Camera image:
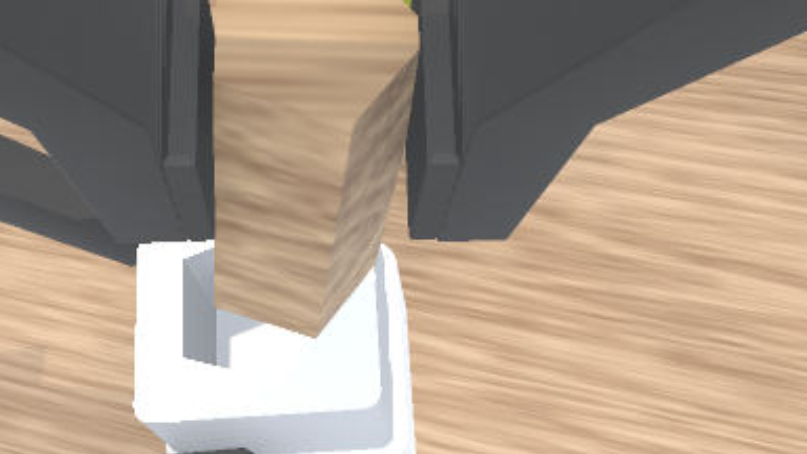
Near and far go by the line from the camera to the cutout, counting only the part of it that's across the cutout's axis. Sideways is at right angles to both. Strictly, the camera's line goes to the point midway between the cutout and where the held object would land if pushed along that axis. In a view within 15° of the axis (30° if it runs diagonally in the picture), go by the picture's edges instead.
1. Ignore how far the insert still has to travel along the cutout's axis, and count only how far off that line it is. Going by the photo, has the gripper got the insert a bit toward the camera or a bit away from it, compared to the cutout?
A bit toward the camera, 4.4 mm.
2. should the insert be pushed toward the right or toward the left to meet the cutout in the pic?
toward the left
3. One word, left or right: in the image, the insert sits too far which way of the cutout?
right
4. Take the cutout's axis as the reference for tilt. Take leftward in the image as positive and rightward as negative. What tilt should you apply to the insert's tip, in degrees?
-14°
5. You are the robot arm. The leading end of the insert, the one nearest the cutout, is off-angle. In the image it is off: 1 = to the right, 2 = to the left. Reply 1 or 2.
2
